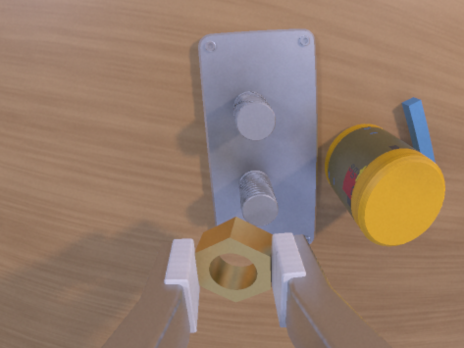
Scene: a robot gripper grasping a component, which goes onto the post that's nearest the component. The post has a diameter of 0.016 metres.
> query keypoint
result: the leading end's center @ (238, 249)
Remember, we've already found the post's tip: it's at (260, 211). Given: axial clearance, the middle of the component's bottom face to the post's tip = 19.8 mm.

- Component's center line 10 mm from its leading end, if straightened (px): (239, 265)

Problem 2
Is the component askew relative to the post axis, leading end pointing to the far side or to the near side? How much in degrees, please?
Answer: 0°
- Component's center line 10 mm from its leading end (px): (234, 266)
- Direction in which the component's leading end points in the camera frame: [0.16, -0.30, 0.94]
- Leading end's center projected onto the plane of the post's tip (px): (236, 222)
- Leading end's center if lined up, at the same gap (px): (265, 236)

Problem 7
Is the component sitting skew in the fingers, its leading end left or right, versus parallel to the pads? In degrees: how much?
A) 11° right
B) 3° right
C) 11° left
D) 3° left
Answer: A
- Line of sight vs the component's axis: 37°
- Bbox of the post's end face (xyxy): [243, 195, 277, 225]

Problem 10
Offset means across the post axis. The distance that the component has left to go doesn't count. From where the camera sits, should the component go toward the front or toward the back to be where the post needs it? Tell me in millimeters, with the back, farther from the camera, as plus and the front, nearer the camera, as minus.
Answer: -4.0 mm

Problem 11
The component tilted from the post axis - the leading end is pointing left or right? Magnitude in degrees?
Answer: Right, 11°
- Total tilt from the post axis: 11°
